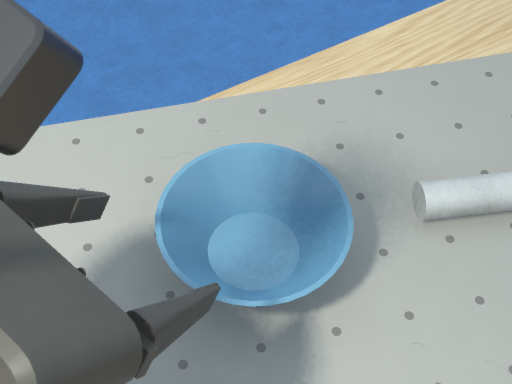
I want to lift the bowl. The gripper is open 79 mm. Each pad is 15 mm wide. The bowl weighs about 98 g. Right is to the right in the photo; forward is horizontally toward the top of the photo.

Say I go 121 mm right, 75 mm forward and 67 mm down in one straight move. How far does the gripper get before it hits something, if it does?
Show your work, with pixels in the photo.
Path of the gripper's tip: [155, 249] to [356, 209]
Height above the table: 97 mm to 30 mm
After 150 mm, a finger hits the bowl at [306, 168].
Answer: About 150 mm
